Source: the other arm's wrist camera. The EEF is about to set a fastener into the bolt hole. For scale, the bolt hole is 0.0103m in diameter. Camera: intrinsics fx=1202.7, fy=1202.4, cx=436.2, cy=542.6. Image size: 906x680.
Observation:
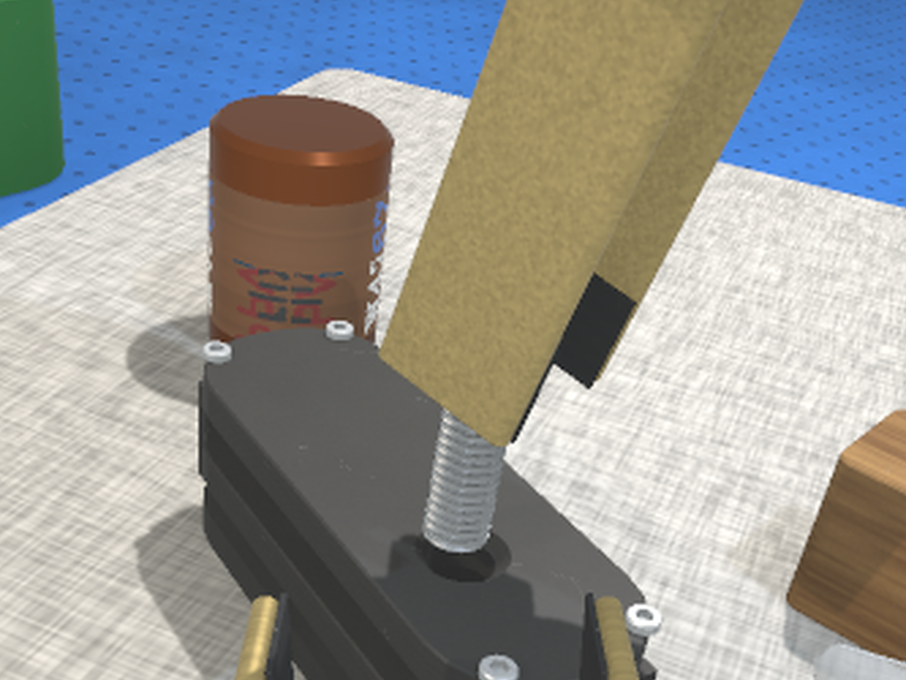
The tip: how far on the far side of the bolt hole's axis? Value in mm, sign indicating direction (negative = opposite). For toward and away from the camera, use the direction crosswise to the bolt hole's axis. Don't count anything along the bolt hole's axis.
0.9
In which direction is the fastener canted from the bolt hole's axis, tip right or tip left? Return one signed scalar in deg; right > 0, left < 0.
-1
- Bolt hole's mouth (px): (462, 551)
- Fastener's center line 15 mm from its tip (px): (471, 447)
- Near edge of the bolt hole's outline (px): (459, 572)
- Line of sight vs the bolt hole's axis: 53°
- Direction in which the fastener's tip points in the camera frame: [-0.14, 0.80, 0.59]
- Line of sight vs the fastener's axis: 55°
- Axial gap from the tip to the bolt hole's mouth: 2.3 mm
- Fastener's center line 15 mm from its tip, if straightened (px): (468, 448)
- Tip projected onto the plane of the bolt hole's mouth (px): (452, 546)
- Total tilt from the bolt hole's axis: 2°
